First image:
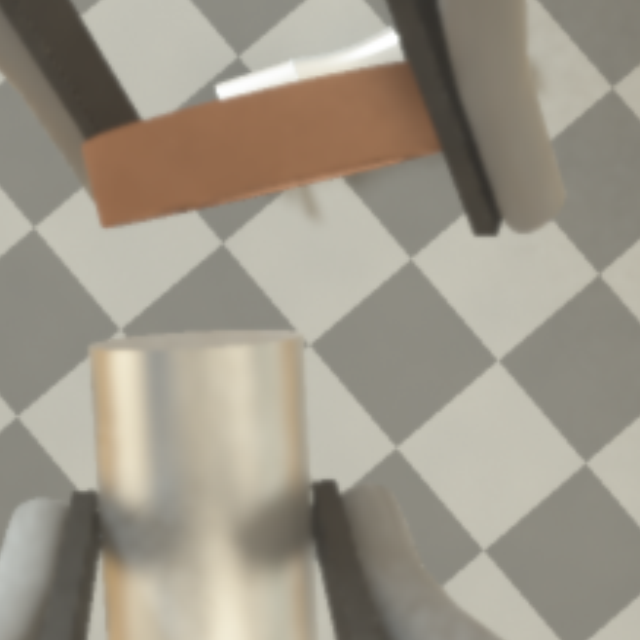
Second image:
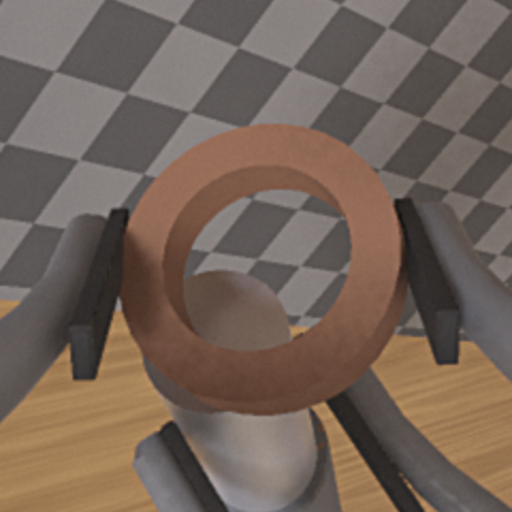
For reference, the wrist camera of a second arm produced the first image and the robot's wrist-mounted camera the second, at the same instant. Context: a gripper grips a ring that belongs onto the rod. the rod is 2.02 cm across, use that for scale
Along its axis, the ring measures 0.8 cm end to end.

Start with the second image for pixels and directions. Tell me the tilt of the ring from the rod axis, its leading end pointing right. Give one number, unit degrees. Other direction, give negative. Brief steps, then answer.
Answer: Leading end at [271, 274]
10 mm back along its center line: [250, 247]
If it were straight, that would be at [262, 238]
The difference has a component of 14.8 px left
At about 8.64 px/mm, that's 14.8 / 8.64 = 1.7 mm
Its tail end leans asin(1.7 / 10) = 10° that way, so its leading end points right
Final answer: 10
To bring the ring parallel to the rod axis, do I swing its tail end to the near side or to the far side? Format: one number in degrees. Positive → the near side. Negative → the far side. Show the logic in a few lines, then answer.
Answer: Leading end at [271, 274]
10 mm back along its center line: [250, 247]
If it were straight, that would be at [262, 238]
The difference has a component of 3.3 px to the near side
At about 7.7 px/mm, that's 3.3 / 7.7 = 0.4 mm
Its tail end leans asin(0.4 / 10) = 2° that way, so its leading end points to the far side
Final answer: -2
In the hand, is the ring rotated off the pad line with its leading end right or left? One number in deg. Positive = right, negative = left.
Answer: 14
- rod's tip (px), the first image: [196, 339]
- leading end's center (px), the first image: [285, 187]
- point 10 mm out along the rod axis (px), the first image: [190, 233]
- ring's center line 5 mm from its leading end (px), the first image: [272, 133]
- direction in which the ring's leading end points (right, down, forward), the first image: [0.23, 0.97, 0.08]
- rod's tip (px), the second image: [215, 338]
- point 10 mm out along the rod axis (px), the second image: [204, 309]
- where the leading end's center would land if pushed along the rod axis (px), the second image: [281, 317]
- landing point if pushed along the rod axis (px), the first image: [292, 336]
